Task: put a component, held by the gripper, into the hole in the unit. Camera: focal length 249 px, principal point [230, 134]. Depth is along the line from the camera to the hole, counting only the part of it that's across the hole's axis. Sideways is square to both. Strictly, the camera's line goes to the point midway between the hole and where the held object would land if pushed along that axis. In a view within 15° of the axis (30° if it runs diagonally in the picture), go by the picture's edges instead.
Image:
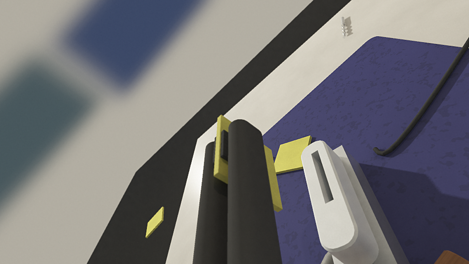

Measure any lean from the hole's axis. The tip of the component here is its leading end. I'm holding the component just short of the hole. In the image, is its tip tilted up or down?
Up

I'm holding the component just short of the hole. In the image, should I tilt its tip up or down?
Down

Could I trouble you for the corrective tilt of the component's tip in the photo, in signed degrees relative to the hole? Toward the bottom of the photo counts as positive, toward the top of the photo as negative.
+6°

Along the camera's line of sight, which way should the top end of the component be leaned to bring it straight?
Away from the camera

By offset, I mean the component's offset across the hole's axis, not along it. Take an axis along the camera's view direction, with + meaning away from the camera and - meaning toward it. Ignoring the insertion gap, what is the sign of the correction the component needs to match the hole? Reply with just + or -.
+

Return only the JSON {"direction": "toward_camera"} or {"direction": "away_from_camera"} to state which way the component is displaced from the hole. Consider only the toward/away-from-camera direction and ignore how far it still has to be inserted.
{"direction": "toward_camera"}

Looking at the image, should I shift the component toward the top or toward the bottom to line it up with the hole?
Shift it toward the top of the image.

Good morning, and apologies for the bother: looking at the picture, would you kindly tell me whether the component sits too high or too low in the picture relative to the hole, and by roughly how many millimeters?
Too low, by 19.6 mm
